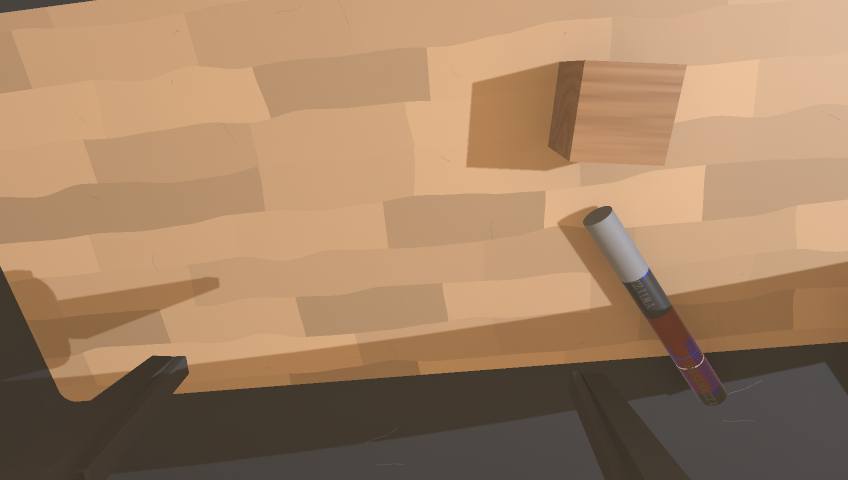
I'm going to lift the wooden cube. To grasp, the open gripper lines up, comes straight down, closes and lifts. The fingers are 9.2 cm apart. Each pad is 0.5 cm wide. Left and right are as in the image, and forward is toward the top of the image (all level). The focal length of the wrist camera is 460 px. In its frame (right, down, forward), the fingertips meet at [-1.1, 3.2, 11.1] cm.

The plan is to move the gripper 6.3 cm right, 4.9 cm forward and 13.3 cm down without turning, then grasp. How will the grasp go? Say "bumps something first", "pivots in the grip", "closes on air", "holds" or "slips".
bumps something first

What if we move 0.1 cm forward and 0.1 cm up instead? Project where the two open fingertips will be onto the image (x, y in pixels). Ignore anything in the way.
[184, 362] and [570, 377]

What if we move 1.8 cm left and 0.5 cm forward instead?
[110, 344] and [494, 359]

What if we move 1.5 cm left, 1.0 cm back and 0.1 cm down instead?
[138, 393] and [501, 408]
